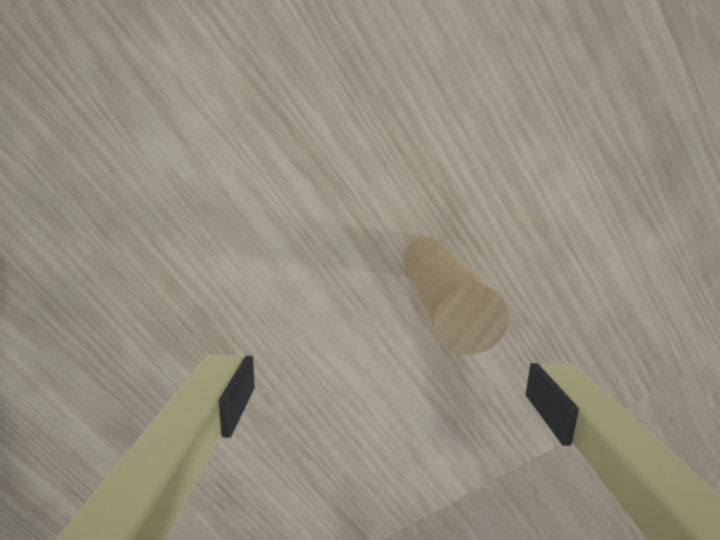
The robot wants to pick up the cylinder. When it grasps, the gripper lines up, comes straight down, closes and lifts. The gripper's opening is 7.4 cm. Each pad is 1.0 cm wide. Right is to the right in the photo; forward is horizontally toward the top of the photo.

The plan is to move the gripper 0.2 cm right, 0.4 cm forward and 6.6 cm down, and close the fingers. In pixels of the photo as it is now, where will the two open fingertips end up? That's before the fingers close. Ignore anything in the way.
(298, 285) and (467, 289)

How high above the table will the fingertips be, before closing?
5.8 cm

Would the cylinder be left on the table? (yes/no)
yes

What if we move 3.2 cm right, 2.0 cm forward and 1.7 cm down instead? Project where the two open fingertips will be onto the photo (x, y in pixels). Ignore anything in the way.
(372, 282) and (617, 289)

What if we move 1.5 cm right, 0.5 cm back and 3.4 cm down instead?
(321, 334) and (525, 340)

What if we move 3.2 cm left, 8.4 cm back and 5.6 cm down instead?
(231, 469) and (387, 473)

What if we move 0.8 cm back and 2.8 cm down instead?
(277, 351) and (490, 356)

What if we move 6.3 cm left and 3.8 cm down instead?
(111, 317) and (311, 323)

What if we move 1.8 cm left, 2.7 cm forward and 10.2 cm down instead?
(268, 220) and (412, 224)
